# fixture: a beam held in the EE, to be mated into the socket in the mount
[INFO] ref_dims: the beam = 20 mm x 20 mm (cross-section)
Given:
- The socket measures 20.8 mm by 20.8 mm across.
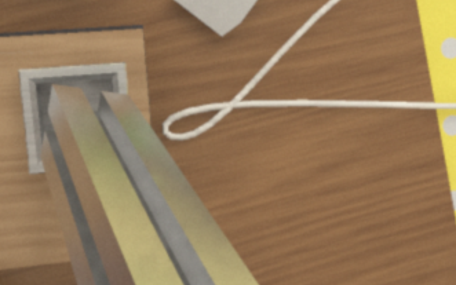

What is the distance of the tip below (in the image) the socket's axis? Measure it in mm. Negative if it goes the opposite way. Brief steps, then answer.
Tip at (84,125), socket at (77,118)
Gap along the axis ≈ 11.5 mm
Pushed straight in, it lands at (85,121)
Its miss has a component of 3.3 px down in the image
Scale that way ≈ 3.59 px/mm
Offset = 3.3 / 3.59 = 0.9 mm
So: +0.9

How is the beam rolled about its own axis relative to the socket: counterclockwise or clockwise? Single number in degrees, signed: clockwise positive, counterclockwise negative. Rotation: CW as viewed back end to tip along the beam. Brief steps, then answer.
Across its tip, its midline runs from (46,120) to (122,130)
Matched to the socket, that would run from (46,129) to (122,121)
So it's rolled about 14° clockwise
So: +14

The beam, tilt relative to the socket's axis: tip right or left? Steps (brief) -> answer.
Tip at (84,125)
50 mm back along its center line: (119,199)
If it were straight, that would be at (83,148)
The difference has a component of 34.2 px right
At about 4.87 px/mm, that's 34.2 / 4.87 = 7.0 mm
Its back end leans asin(7.0 / 50) = 8° that way, so its tip points left
So: Left

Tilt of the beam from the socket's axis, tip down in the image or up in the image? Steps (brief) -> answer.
Tip at (84,125)
50 mm back along its center line: (119,199)
If it were straight, that would be at (83,148)
The difference has a component of 53.2 px down in the image
At about 4.71 px/mm, that's 53.2 / 4.71 = 11.3 mm
Its back end leans asin(11.3 / 50) = 13° that way, so its tip points up in the image
So: Up

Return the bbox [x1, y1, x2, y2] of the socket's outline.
[34, 78, 118, 158]

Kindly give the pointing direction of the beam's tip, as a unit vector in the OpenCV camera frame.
[-0.35, -0.35, 0.87]

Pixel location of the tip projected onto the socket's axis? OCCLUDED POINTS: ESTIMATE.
(77,122)
